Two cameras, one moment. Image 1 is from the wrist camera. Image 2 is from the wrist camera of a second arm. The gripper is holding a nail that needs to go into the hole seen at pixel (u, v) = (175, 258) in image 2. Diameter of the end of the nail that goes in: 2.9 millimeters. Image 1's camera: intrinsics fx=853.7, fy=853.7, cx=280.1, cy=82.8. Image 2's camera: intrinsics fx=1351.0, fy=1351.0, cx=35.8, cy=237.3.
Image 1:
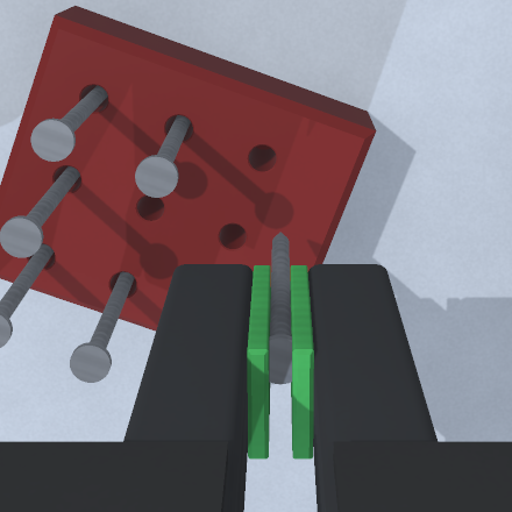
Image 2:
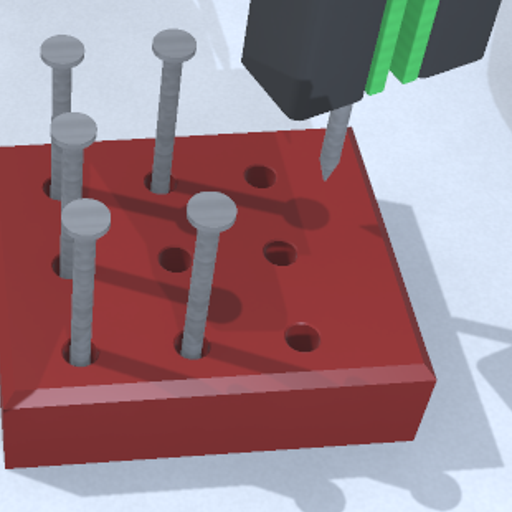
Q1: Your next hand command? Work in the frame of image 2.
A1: Move the nail 20.0 mm left and 13.7 mm closer to the camera. Then guide it straight in.
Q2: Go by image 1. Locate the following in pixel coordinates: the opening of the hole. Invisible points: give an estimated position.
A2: (150, 208)
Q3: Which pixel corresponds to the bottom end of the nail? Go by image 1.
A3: (280, 233)
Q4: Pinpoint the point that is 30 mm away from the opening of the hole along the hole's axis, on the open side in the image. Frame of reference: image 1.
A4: (121, 275)
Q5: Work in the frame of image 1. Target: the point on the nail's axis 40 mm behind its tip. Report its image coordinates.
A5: (280, 345)
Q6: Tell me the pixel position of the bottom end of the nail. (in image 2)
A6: (324, 179)
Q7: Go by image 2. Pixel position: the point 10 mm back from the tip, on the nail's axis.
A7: (335, 132)
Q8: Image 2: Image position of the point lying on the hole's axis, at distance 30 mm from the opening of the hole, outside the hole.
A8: (192, 116)
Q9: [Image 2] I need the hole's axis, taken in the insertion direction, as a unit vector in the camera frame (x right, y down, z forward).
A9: [0.00, 0.66, 0.75]
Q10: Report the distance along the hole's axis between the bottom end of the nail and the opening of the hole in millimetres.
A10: 8.3 mm
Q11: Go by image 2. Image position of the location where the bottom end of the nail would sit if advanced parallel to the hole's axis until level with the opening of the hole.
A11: (316, 216)
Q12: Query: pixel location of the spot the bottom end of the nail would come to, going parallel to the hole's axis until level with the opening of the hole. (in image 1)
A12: (280, 216)
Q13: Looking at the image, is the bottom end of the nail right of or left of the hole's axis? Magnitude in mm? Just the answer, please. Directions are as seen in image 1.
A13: Right, 24.0 mm
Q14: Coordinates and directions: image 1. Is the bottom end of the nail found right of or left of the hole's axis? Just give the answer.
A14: Right
